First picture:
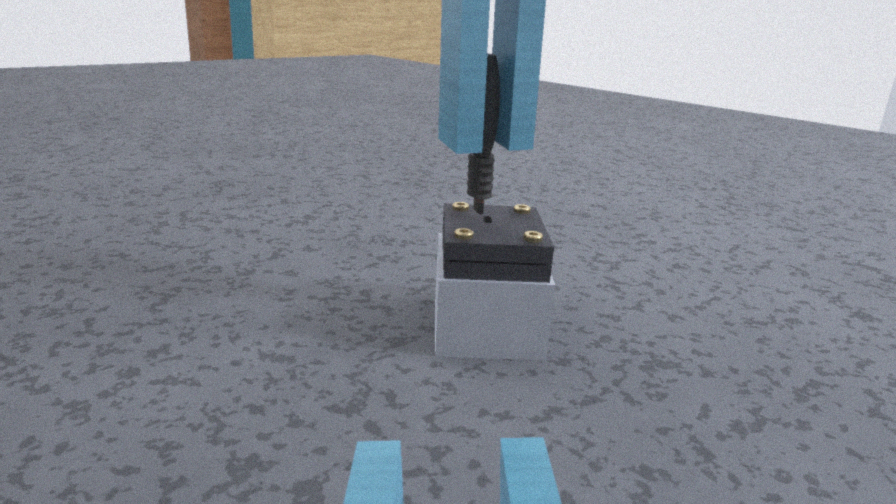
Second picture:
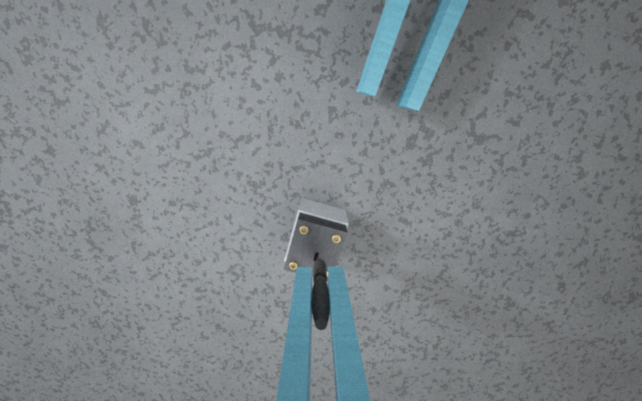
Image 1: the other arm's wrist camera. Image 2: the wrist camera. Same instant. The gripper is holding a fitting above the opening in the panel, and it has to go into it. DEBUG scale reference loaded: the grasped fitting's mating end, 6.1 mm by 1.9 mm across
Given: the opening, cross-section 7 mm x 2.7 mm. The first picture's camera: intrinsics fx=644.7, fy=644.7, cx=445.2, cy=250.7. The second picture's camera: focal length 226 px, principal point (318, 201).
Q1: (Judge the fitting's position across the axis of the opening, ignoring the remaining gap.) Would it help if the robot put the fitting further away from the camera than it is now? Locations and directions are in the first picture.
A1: No
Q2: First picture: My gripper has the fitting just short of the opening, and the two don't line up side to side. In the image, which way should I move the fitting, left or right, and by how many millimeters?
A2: Right, 3 mm
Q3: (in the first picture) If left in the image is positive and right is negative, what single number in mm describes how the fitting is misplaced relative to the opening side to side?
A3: +3 mm
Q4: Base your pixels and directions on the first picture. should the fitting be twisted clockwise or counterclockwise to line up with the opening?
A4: clockwise
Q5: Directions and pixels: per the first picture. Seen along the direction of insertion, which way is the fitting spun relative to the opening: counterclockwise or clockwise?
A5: It's spun counterclockwise.
